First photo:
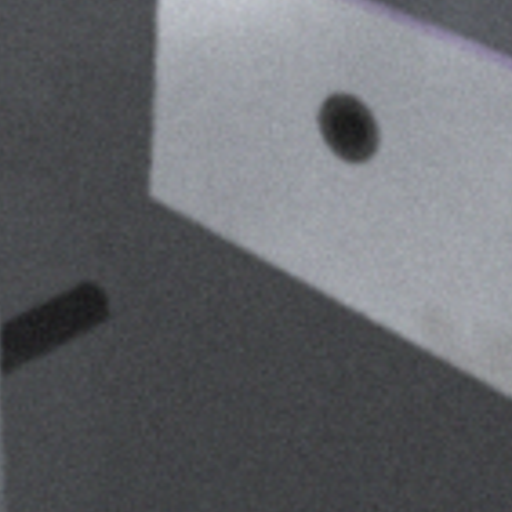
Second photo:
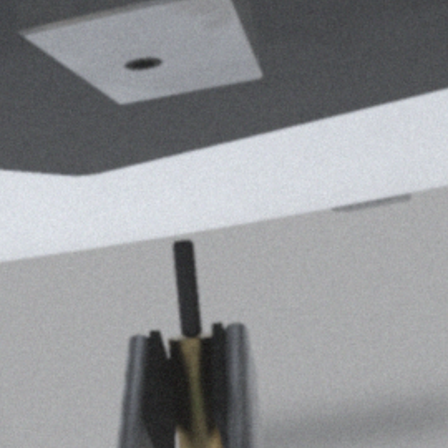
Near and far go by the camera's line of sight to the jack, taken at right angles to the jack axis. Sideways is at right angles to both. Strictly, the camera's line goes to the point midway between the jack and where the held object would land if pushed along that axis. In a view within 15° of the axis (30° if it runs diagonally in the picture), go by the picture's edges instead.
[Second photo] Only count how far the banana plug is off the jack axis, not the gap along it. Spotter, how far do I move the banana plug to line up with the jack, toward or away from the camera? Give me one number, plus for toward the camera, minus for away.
-1 mm
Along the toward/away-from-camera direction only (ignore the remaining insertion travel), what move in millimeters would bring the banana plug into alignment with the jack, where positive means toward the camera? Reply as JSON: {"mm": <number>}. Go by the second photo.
{"mm": -1}
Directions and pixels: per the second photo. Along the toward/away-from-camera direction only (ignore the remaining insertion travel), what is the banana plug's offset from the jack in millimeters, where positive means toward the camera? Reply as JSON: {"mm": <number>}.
{"mm": 1}
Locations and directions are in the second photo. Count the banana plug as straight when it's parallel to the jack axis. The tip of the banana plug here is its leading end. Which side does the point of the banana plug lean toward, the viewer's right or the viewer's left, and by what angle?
The viewer's right, 2°
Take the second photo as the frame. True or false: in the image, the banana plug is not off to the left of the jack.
True
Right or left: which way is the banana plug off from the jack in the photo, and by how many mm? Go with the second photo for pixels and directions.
Right, 3 mm
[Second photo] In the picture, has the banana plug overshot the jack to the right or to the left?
It has overshot to the right.
